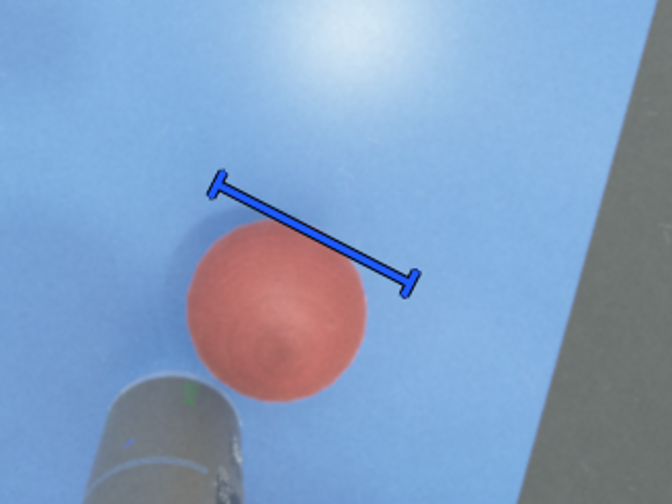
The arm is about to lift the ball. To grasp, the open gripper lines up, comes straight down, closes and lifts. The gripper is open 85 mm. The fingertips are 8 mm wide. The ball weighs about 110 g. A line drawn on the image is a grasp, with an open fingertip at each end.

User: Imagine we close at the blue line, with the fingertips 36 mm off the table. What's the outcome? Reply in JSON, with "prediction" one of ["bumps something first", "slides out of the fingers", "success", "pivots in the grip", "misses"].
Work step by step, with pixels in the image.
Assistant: Open fingertips: [217, 184] and [410, 283]
Way in: clear.
The fingers overlap it by 18 mm from their tips.
They meet a corner or a slope.
That's too steep for friction to hold.
Answer: {"prediction": "slides out of the fingers"}
